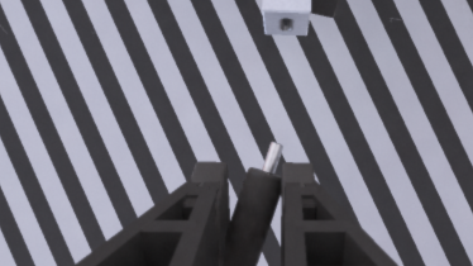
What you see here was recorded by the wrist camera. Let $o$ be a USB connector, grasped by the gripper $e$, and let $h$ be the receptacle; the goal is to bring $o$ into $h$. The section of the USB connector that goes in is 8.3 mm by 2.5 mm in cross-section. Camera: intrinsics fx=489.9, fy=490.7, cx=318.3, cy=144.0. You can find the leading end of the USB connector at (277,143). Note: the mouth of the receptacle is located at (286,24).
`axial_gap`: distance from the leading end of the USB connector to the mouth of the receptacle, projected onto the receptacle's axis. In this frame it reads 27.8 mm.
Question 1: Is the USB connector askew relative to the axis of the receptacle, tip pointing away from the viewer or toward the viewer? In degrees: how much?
toward, 4 degrees

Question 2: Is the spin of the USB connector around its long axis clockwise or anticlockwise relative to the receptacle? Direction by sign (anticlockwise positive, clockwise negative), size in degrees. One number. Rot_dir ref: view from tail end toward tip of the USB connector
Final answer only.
3

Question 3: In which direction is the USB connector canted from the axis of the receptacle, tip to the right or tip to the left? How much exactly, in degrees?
right, 18 degrees

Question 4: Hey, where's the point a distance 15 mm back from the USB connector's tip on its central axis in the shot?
(256,206)

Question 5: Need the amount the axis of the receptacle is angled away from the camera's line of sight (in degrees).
71 degrees

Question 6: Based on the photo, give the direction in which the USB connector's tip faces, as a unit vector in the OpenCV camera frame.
[0.31, -0.95, 0.05]

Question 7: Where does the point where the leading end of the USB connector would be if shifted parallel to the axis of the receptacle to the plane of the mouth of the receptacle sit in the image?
(279,24)

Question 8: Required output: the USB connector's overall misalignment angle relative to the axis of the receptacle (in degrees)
18 degrees
